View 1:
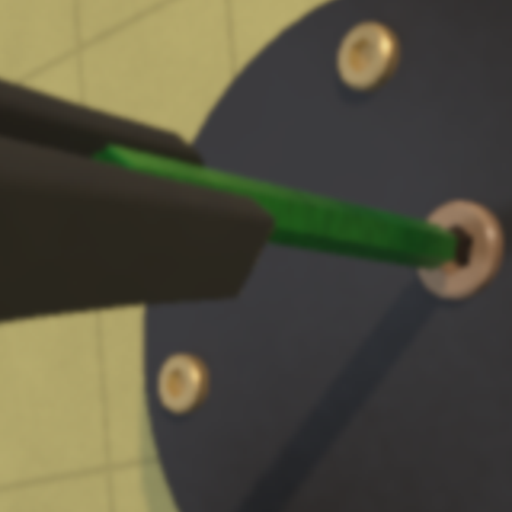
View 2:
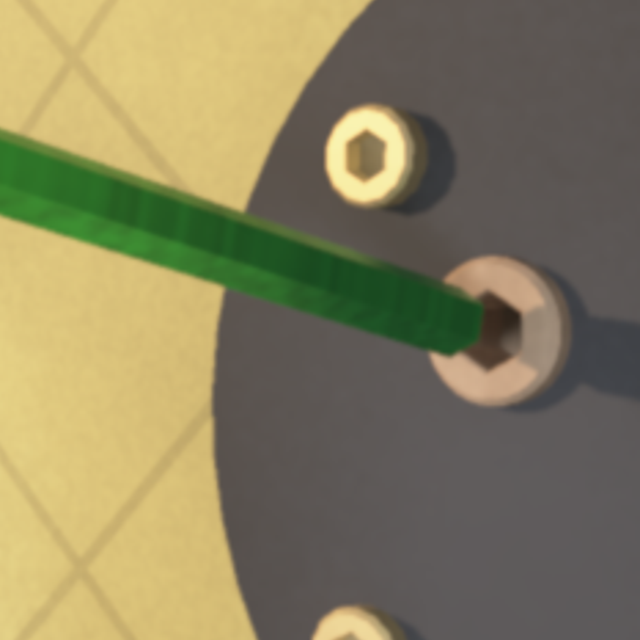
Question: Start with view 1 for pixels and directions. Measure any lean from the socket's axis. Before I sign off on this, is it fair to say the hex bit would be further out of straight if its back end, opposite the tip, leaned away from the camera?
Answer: No
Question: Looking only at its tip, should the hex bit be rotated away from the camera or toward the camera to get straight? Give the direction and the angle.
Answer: Toward the camera, 15.3°
